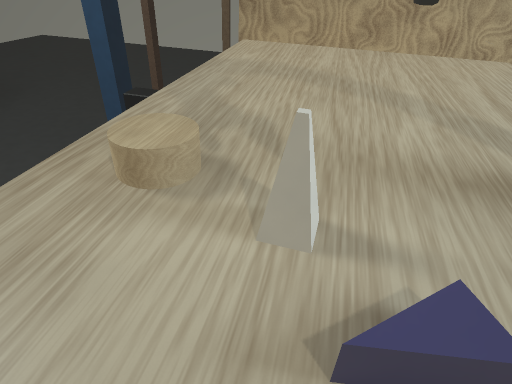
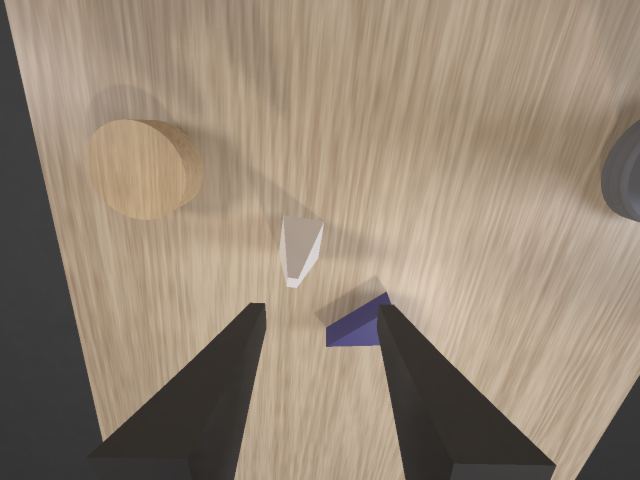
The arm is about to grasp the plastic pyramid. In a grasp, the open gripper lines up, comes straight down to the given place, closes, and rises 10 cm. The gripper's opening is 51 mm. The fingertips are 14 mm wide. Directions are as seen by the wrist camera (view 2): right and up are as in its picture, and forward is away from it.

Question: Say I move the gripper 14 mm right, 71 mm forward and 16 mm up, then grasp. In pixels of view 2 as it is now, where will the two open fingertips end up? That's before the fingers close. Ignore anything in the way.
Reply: [304, 266] and [378, 267]

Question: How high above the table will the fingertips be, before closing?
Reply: 58 mm

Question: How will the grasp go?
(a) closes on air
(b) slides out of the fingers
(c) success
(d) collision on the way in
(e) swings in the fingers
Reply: d
